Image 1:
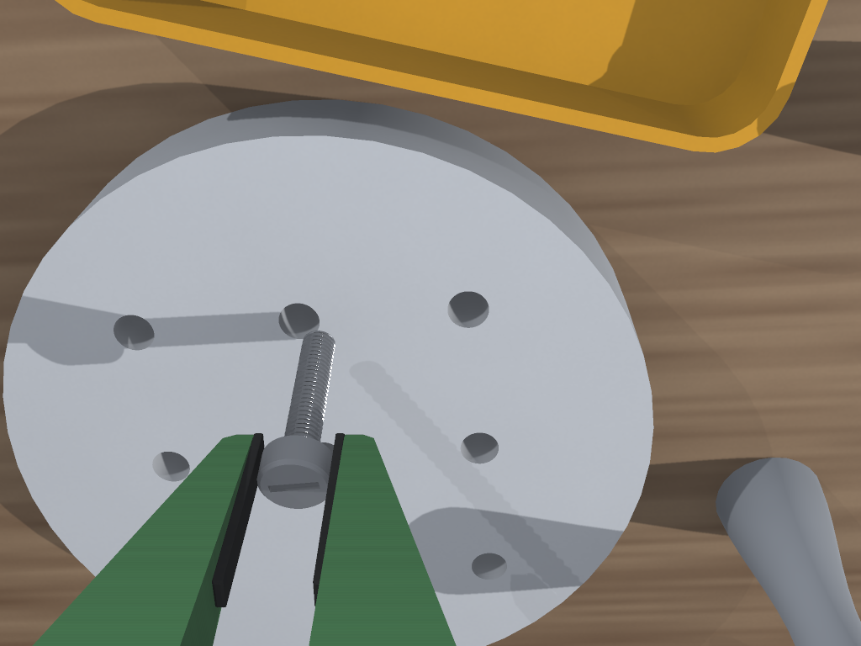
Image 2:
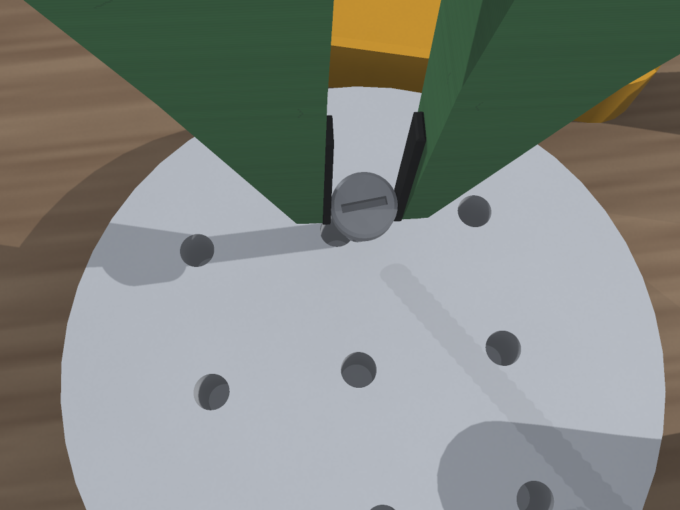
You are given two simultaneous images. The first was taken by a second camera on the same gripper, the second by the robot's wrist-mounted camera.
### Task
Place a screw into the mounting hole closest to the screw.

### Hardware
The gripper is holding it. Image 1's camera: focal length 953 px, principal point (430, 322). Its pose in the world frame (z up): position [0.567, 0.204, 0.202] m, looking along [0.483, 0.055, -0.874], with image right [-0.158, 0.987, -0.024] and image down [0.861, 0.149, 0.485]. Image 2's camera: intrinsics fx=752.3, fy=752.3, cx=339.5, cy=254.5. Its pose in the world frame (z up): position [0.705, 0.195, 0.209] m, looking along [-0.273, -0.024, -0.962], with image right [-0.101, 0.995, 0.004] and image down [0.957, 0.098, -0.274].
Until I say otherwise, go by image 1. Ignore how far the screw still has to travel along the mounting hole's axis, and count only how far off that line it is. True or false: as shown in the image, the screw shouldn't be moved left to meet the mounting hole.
False

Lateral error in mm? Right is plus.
4.4 mm

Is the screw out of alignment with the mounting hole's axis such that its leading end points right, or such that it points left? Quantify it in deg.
Left, 3 deg

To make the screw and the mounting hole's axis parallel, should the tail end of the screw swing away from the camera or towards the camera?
Towards

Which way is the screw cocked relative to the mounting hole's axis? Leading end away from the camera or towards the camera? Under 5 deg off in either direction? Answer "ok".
Towards

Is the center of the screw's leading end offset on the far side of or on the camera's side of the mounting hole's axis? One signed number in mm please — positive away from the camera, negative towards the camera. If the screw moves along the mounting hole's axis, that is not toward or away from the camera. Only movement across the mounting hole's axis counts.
0.2
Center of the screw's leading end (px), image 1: (319, 342)
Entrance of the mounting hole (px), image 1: (299, 321)
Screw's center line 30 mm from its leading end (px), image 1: (296, 470)
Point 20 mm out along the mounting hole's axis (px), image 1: (281, 380)
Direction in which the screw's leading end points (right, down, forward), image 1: [0.02, -0.64, 0.77]
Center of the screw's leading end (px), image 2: (357, 228)
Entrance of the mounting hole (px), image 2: (336, 230)
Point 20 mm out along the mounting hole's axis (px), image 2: (337, 199)
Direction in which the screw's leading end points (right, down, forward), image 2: [-0.01, 0.09, 1.00]
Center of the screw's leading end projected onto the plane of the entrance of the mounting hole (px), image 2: (356, 235)
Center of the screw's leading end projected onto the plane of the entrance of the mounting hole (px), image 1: (322, 328)

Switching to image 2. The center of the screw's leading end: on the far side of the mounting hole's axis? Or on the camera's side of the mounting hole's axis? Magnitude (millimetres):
Camera's side, 1.0 mm
